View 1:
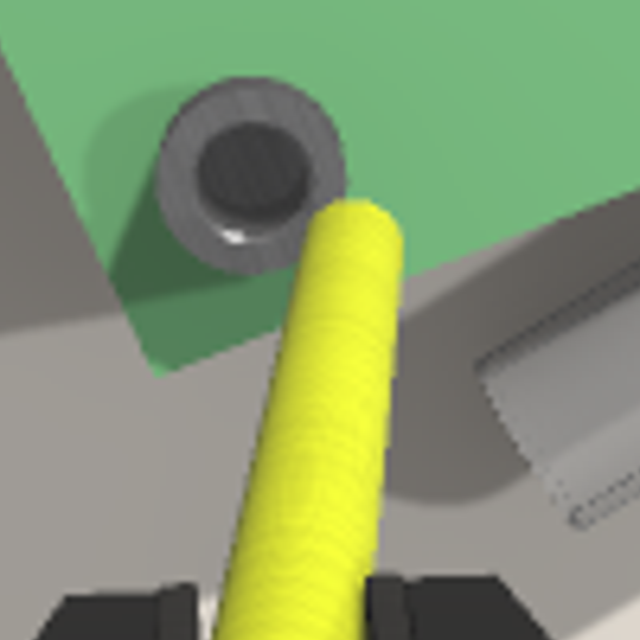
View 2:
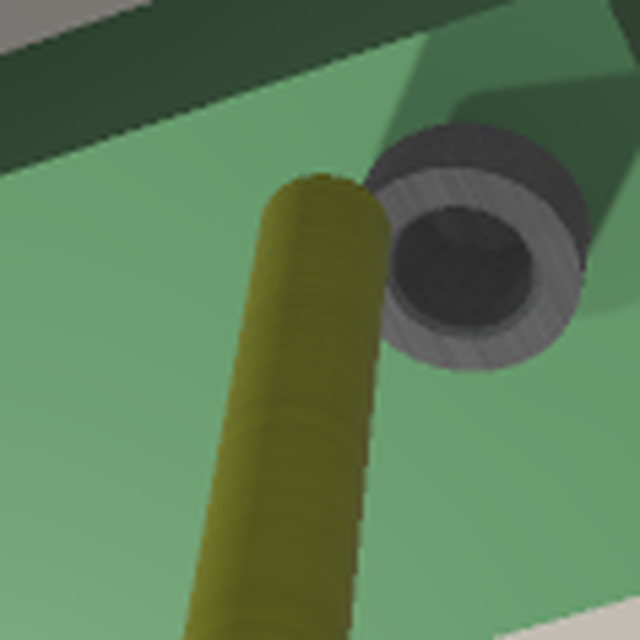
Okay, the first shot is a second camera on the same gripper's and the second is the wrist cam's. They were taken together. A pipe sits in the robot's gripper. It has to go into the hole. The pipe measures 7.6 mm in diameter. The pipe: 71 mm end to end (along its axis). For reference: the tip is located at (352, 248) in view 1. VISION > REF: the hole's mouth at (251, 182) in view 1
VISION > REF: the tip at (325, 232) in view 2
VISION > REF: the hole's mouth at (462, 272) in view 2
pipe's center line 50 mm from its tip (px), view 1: (306, 534)
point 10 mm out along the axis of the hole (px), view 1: (253, 213)
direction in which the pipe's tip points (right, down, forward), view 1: [0.12, -0.50, 0.86]
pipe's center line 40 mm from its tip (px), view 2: (269, 621)
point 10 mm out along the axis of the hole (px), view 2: (441, 362)
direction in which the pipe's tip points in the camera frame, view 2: [-0.10, -0.54, 0.84]
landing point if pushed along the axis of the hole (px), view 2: (334, 205)
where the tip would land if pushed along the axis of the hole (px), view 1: (350, 237)
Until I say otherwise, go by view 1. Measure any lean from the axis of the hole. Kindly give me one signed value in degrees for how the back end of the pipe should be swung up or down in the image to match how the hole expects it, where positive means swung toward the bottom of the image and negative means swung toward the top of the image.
-3°
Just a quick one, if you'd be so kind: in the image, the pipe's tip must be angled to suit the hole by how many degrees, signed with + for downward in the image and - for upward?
+3°
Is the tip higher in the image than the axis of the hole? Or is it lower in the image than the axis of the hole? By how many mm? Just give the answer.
lower, 4.2 mm
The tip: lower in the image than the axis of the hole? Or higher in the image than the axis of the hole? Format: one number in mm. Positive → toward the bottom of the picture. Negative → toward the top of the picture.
4.2
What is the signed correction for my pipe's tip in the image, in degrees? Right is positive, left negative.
-6°
